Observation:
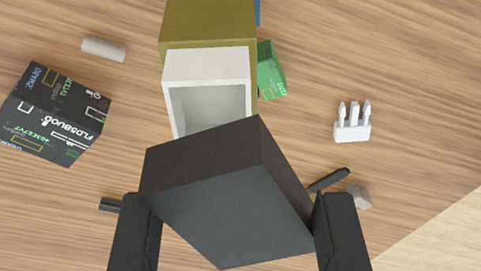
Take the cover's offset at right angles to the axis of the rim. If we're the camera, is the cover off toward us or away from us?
toward us
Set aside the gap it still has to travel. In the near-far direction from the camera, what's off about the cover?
It's too near the camera.
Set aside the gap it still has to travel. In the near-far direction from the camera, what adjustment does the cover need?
Move it farther from the camera.
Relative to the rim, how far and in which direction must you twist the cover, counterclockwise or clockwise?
Twist it 22° clockwise.
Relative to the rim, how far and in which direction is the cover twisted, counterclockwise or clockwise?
It's twisted 22° counterclockwise.
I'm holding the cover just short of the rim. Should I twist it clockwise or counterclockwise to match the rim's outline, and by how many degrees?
Clockwise, 22 degrees.
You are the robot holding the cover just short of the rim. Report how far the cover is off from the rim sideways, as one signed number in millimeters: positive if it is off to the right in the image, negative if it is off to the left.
+8.5 mm
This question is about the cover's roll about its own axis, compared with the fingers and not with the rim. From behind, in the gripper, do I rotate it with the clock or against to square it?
with
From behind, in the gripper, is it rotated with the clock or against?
against
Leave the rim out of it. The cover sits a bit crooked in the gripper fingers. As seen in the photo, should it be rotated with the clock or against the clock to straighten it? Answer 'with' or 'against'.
with
